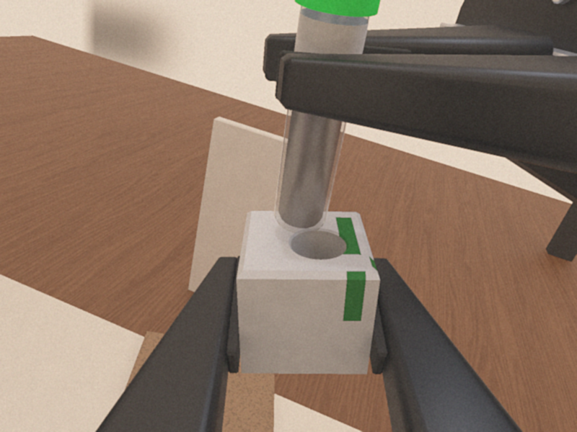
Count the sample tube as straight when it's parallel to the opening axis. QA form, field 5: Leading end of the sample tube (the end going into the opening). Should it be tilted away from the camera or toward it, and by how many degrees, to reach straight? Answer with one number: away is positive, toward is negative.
-7°
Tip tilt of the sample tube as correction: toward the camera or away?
As correction, the tip should be tilted 7° toward the camera.
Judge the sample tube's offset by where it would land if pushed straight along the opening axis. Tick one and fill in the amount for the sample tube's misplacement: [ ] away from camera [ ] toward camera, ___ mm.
Away from camera, 2.4 mm
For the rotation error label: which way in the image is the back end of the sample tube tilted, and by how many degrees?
Right, 7°
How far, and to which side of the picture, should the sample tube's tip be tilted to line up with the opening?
7° to the right
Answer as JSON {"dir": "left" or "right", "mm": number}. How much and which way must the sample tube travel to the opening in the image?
{"dir": "right", "mm": 3.8}
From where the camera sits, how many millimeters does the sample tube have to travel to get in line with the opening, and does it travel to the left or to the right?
3.8 mm, to the right
